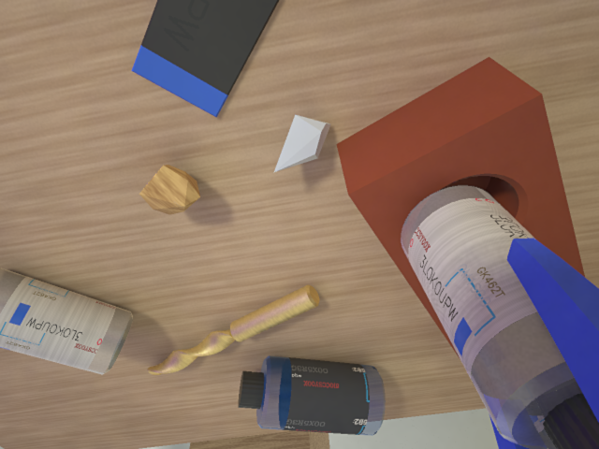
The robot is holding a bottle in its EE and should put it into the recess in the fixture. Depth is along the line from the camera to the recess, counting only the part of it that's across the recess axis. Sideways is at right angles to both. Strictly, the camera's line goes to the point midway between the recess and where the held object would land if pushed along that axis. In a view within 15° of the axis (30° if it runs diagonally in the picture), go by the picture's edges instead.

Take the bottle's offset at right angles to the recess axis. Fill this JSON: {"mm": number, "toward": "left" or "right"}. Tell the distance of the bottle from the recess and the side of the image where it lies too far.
{"mm": 7.2, "toward": "left"}
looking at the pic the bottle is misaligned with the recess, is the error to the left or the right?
to the left
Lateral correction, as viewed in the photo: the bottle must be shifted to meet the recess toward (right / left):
Right
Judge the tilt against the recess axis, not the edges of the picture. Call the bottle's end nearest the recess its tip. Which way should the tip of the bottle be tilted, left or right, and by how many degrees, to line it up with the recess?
Right, 6 degrees
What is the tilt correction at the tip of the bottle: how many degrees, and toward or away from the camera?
2° toward the camera
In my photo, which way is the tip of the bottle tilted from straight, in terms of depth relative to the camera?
Away from the camera
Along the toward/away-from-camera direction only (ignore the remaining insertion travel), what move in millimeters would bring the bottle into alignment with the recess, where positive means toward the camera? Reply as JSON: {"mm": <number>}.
{"mm": -6.3}
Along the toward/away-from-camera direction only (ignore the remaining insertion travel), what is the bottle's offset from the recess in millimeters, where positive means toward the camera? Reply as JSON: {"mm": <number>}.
{"mm": 6.3}
